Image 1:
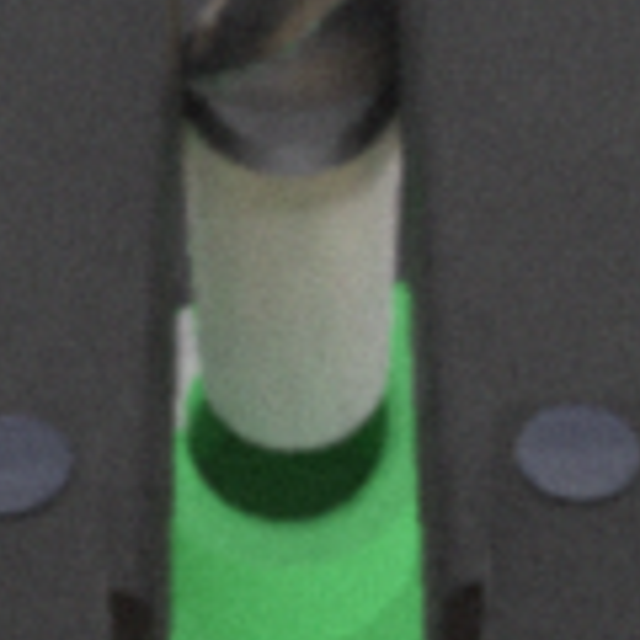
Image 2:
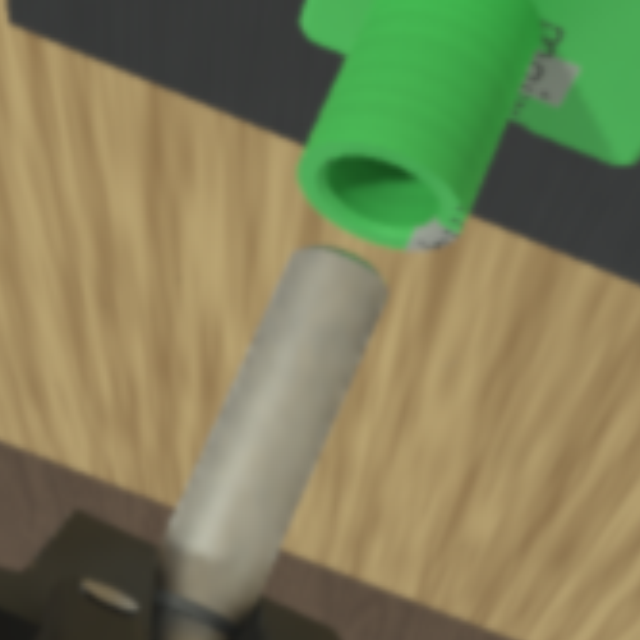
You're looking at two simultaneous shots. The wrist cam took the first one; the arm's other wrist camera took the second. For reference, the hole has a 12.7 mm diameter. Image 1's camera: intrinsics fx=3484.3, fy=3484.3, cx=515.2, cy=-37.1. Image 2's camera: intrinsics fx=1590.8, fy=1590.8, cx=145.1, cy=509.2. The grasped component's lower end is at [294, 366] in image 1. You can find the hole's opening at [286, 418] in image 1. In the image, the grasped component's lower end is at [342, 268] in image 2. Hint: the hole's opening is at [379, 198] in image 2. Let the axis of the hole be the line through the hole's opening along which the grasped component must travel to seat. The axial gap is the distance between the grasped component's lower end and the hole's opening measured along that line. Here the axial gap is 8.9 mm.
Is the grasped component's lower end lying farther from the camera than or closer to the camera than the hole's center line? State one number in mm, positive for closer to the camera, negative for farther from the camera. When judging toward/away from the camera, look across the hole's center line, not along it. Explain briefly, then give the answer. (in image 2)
Image 2: leading end at [342, 268], hole at [379, 198]
Image 1: leading end at [294, 366], hole at [286, 418]
Let g be the gap along the axis, d the offset away from image 2's camera, and s the offset to the right in image 2
s ≈ -0.5 mm
In image 2 it looks 8.0 mm out along the axis: 0.86 g + 0.52 d = 8.0
In image 1 it looks 3.1 mm out along the axis: 0.26 g + 0.96 d - 0.12 s = 3.1
Solving: g = 8.8 mm, d = 0.8 mm
Answer: -0.8

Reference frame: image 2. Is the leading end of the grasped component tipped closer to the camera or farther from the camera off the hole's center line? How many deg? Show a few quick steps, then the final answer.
If it were straight, the grasped component would be seen about 62° from end-on
It's seen about 67° from end-on
Its rear end leans 67 - 62 = 5° farther from the camera, so its leading end points closer to the camera
Answer: closer, 5°
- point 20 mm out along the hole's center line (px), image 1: [287, 326]
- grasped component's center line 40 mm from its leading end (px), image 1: [290, 73]
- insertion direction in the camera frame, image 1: [-0.06, 0.38, 0.92]
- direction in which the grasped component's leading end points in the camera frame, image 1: [-0.05, 0.46, 0.89]
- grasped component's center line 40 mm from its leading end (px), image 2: [191, 611]
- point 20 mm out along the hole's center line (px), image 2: [310, 355]
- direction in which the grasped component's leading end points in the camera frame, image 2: [0.40, -0.89, 0.22]
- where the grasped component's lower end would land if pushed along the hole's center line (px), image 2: [372, 199]
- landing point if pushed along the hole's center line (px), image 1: [293, 405]
